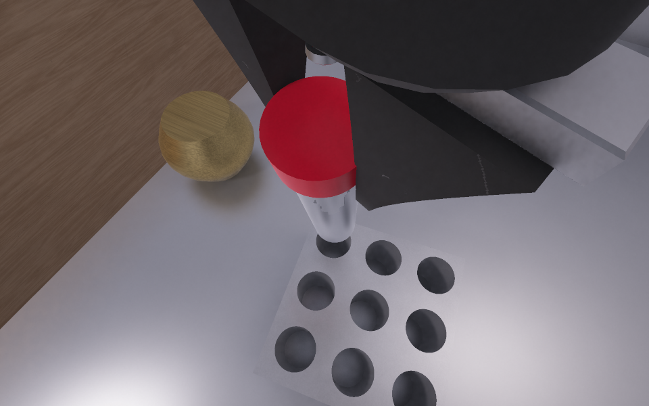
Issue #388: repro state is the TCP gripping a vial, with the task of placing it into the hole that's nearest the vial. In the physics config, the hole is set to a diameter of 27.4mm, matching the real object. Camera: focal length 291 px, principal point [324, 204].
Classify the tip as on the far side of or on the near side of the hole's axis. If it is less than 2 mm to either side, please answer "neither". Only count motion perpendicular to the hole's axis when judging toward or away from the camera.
neither

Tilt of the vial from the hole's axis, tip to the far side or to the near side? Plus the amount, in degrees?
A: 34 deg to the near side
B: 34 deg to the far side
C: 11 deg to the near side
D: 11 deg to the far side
D

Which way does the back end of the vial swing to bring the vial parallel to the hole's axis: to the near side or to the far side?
Far side
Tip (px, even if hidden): [334, 222]
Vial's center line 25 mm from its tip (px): [333, 213]
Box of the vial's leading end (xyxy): [317, 205, 352, 240]
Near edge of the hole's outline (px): [332, 258]
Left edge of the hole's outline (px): [316, 239]
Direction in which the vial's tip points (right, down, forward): [0.07, 0.28, 0.96]
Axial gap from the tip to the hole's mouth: 35.9 mm
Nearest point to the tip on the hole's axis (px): [335, 222]
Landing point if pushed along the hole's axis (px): [333, 241]
